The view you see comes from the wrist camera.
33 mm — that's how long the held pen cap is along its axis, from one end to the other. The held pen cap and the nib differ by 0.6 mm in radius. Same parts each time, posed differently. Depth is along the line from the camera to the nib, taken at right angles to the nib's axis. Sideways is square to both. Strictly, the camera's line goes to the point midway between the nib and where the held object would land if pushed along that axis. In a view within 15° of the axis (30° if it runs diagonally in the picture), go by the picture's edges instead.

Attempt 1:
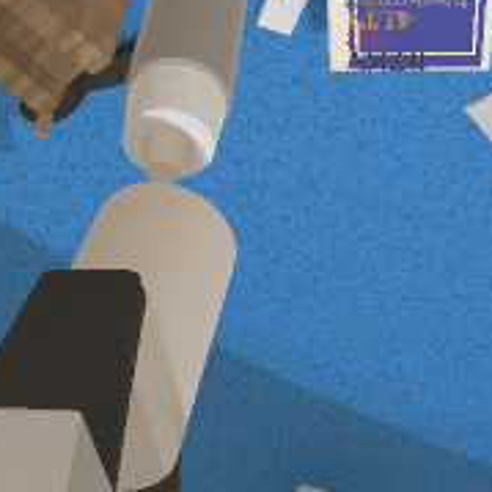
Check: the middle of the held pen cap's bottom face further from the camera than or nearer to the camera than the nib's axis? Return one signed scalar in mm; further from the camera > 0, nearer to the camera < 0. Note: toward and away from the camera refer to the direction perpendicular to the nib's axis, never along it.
2.9

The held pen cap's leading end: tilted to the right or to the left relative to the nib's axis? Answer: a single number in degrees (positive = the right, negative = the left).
8
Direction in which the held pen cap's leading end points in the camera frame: [0.09, -0.56, 0.82]

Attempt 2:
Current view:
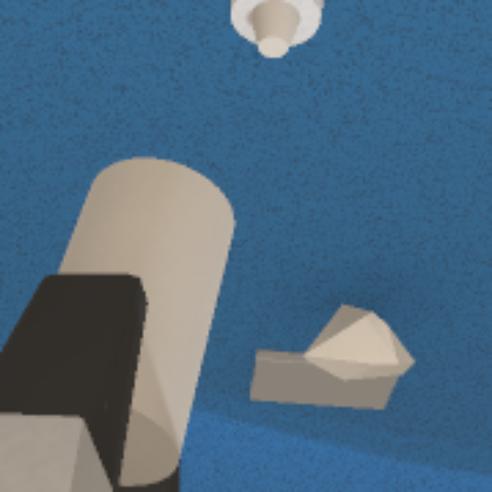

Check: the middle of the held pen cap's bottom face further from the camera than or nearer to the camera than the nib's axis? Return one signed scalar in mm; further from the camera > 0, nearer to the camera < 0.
2.7

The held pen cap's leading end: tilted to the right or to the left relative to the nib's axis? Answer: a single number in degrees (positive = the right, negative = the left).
7
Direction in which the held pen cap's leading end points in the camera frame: [0.10, -0.71, 0.70]

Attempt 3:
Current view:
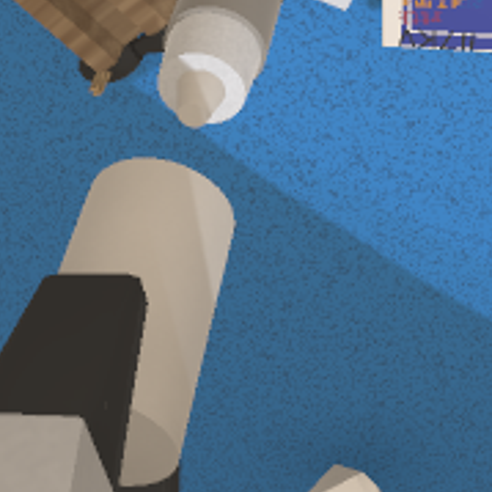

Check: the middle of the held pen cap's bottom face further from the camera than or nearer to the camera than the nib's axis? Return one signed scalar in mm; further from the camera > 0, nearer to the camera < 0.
0.0

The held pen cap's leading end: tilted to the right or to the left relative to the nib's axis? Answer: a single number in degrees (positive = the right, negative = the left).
0
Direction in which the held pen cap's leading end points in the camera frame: [0.10, -0.71, 0.70]

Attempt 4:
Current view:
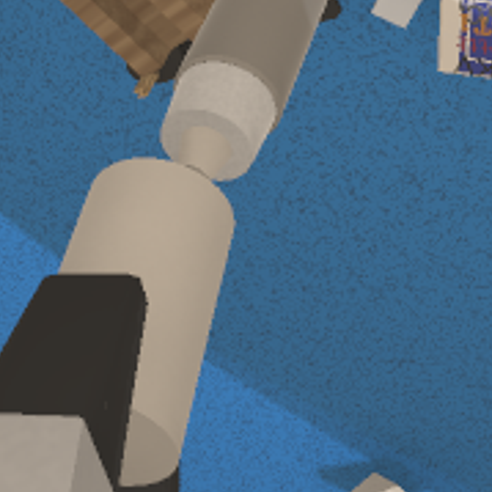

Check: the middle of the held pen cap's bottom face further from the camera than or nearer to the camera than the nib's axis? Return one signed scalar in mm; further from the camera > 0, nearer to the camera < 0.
1.9

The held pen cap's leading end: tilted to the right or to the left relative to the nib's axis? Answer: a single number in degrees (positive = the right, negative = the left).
-5
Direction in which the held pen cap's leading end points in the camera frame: [0.10, -0.71, 0.70]

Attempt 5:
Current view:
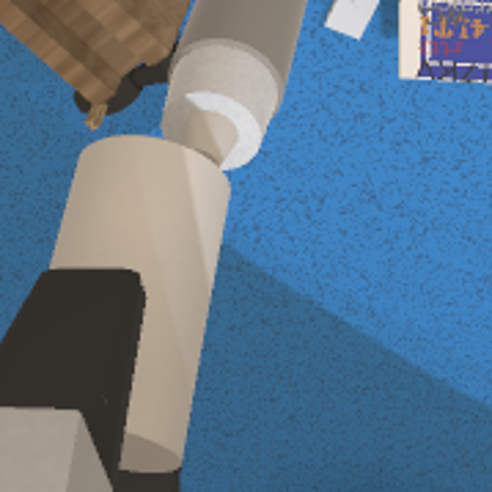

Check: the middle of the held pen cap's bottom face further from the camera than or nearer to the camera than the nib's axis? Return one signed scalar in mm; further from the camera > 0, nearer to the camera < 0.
1.9

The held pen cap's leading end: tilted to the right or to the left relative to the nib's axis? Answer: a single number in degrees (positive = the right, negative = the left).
-5
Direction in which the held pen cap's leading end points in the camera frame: [0.11, -0.87, 0.49]

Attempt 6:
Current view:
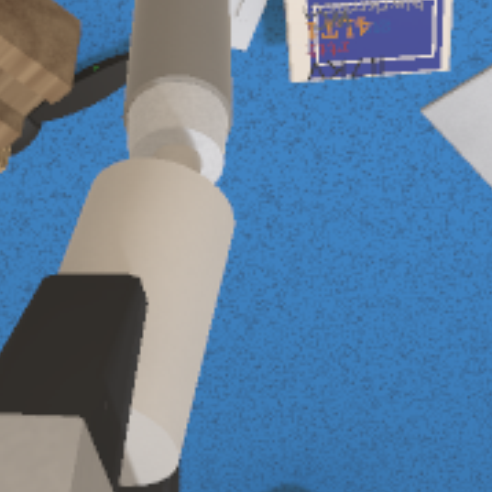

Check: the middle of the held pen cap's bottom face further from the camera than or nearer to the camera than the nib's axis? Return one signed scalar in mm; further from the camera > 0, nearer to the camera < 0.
-2.1

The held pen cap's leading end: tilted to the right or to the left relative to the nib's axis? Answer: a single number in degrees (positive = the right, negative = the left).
12
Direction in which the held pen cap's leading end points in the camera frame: [0.10, -0.71, 0.70]

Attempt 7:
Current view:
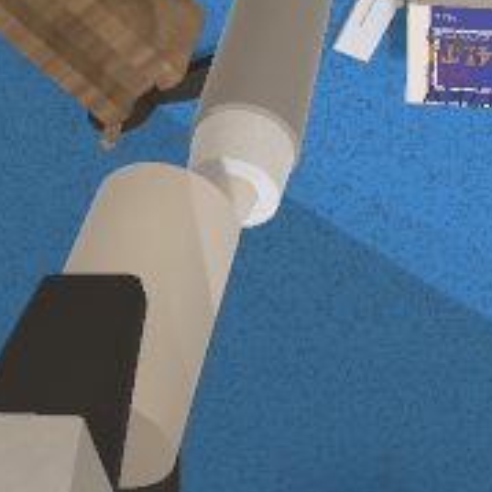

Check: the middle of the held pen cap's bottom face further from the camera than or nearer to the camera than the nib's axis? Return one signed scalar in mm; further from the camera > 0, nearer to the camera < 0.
-0.9

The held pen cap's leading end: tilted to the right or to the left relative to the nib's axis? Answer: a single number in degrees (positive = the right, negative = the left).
2
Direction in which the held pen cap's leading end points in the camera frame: [0.13, -0.68, 0.72]

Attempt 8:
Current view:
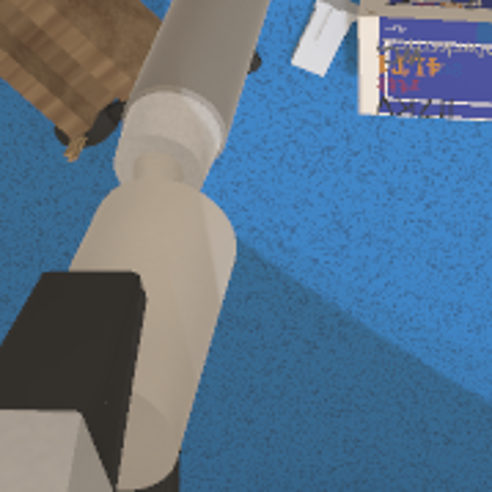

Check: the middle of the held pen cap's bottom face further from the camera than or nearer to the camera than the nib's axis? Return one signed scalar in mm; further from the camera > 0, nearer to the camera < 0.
-1.5

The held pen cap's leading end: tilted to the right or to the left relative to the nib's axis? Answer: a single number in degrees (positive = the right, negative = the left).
2
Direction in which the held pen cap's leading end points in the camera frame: [0.10, -0.58, 0.81]
